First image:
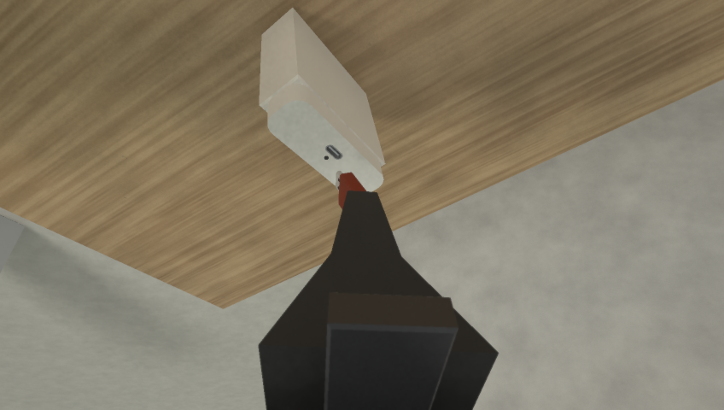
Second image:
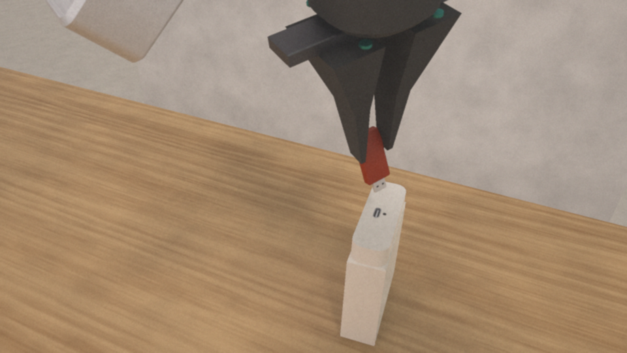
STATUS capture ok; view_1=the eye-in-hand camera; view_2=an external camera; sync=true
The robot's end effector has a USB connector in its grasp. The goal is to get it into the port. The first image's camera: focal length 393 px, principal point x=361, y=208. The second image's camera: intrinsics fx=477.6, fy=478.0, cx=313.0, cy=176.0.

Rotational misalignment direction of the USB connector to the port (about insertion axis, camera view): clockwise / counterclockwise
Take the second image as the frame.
clockwise
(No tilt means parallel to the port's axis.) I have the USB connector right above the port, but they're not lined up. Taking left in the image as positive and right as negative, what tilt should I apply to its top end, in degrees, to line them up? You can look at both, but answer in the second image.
-19°
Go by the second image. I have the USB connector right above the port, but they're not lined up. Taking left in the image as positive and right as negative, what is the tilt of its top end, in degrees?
19°
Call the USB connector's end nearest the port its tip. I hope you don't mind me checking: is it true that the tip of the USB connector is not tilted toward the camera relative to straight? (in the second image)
No
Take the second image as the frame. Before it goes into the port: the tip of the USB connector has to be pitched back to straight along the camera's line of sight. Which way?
Away from the lens
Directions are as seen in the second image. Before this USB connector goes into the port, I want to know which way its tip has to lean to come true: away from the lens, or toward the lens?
Away from the lens
